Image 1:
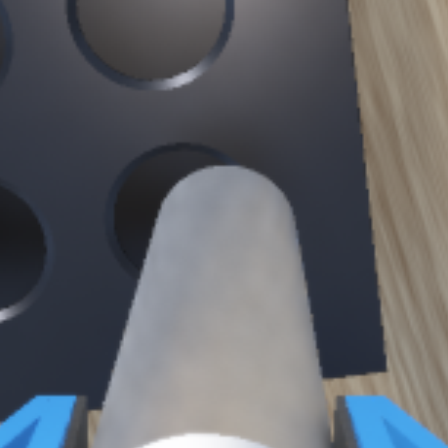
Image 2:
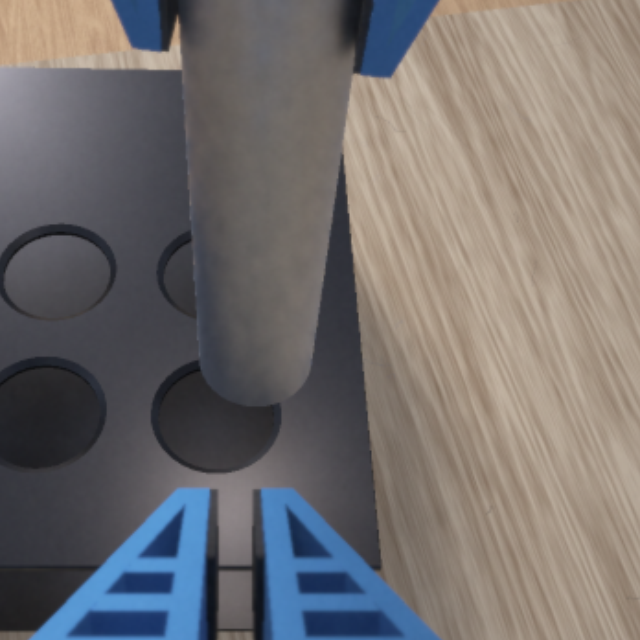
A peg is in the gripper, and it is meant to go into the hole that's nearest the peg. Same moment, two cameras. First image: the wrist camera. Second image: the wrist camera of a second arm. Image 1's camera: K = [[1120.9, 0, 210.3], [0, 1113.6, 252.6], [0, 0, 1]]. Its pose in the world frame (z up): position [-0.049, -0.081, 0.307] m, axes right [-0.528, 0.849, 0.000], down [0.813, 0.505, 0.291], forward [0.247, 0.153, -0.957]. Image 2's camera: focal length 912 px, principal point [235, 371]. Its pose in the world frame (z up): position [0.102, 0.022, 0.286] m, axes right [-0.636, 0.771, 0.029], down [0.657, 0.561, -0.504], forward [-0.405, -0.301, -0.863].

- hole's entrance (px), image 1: [184, 221]
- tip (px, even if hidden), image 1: [226, 230]
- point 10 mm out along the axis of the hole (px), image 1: [183, 233]
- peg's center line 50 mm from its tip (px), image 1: [221, 312]
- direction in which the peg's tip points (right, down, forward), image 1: [0.03, -0.29, 0.96]
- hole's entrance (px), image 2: [216, 413]
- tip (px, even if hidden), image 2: [255, 361]
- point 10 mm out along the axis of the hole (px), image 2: [216, 396]
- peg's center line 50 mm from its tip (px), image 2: [260, 236]
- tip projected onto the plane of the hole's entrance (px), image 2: [251, 404]
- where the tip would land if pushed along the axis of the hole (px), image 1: [224, 202]
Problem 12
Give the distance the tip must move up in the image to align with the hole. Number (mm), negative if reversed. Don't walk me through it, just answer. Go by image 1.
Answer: -4
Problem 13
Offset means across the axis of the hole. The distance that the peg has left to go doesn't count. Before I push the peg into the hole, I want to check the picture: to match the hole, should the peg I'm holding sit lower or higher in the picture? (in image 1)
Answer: lower
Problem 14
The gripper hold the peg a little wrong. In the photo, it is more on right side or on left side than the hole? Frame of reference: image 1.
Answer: Right side
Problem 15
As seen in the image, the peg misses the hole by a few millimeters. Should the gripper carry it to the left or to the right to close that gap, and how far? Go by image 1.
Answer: To the left, 9 mm
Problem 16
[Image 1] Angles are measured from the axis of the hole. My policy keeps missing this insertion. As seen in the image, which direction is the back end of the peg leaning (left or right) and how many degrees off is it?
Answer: Left, 2 degrees
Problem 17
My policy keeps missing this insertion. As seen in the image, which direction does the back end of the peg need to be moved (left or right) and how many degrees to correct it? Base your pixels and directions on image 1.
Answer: Right, 2 degrees
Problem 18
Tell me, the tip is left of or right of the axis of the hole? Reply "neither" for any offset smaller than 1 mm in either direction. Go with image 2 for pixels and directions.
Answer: right
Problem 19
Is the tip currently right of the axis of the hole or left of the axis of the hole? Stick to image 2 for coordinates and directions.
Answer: right
